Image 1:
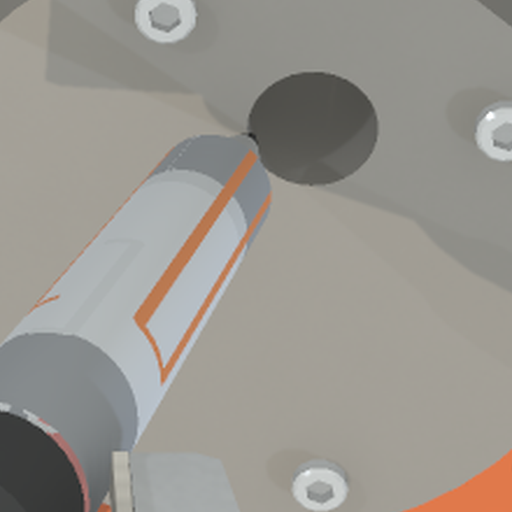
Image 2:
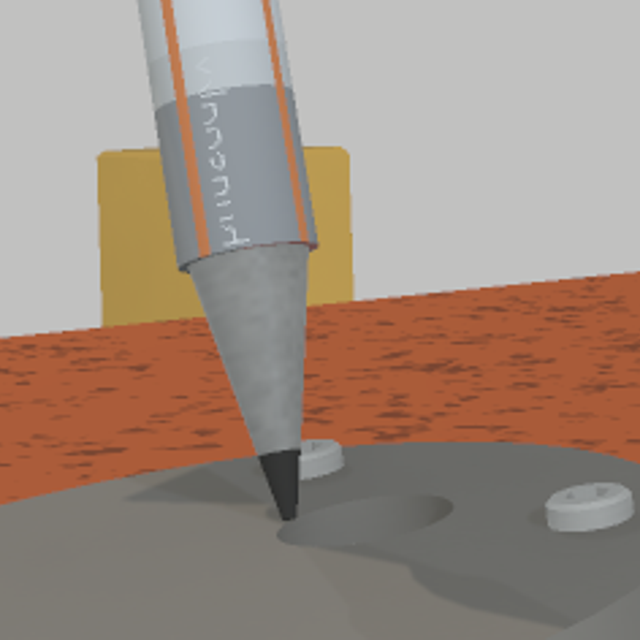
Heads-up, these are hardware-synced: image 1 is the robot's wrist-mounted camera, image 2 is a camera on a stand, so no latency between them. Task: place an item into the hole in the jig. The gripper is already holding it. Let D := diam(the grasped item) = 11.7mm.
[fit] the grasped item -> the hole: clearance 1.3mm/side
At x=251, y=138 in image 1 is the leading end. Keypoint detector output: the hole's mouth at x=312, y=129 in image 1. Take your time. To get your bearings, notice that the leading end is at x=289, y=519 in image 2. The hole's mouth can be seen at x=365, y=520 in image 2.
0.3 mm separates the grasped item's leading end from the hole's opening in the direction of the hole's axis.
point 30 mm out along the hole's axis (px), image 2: x=308, y=149
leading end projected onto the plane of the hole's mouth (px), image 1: x=251, y=136
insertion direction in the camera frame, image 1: [0.13, -0.41, 0.90]
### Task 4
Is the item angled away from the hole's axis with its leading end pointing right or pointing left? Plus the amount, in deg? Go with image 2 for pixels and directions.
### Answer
0 deg
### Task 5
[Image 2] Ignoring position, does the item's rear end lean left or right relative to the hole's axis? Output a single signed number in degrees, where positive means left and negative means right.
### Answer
0
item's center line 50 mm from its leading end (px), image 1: x=145, y=286
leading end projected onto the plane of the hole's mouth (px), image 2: x=290, y=523
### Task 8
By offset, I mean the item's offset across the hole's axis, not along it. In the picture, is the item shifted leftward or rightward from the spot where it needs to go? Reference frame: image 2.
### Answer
It's shifted leftward.
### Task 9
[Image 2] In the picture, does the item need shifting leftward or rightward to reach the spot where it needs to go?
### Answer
It needs shifting rightward.
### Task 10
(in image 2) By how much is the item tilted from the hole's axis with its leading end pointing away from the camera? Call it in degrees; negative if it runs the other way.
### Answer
-17
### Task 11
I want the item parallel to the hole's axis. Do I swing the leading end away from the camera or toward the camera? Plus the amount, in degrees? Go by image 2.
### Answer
away, 17 deg
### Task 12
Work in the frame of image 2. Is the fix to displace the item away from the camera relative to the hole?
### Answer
No
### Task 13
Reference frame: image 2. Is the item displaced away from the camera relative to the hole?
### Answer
Yes
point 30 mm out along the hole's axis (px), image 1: x=325, y=280
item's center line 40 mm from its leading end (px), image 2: x=214, y=40
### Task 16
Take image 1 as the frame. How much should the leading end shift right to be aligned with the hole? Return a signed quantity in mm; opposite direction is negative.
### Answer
6.7
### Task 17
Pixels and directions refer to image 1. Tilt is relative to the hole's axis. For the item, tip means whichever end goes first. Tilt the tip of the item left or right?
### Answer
Left
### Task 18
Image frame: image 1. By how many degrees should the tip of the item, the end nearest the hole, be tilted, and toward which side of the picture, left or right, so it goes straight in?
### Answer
10° to the left
